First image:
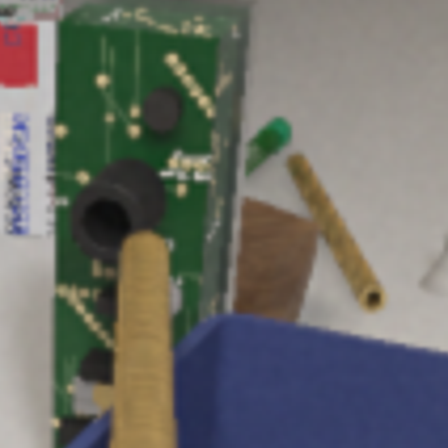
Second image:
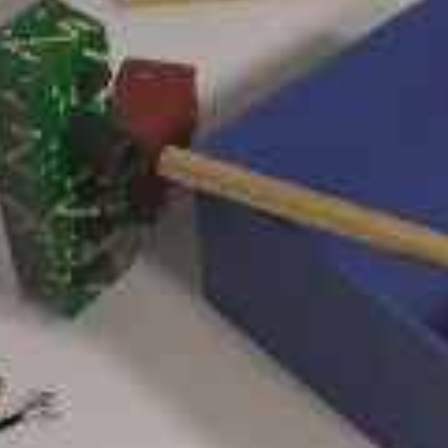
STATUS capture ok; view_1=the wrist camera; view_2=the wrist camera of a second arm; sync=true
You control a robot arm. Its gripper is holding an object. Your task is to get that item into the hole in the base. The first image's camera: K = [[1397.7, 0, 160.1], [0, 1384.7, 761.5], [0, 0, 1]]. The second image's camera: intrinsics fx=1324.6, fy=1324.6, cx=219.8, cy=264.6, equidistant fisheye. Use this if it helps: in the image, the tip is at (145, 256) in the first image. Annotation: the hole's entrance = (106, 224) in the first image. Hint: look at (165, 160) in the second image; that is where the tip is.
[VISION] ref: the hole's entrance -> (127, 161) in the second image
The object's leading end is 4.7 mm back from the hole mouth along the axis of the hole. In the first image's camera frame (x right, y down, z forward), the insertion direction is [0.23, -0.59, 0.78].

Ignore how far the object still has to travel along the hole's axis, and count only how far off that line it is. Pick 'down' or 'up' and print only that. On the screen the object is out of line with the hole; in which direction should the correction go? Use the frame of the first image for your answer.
up
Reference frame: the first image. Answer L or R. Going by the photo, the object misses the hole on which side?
R
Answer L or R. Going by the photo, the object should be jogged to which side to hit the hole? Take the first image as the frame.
L
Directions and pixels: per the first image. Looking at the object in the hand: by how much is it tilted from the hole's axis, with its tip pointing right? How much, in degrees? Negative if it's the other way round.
-13
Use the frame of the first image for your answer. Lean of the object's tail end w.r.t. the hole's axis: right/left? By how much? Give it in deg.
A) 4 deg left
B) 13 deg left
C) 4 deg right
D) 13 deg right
D
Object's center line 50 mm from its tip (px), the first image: (143, 386)
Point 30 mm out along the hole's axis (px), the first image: (51, 286)
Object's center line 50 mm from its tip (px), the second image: (366, 226)
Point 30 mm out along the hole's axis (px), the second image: (228, 220)
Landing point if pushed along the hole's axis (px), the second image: (150, 151)
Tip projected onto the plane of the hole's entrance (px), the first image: (152, 247)
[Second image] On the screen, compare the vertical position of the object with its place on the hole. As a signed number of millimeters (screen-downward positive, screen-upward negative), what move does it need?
+5 mm
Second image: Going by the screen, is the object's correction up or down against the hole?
The correction is down on the screen.
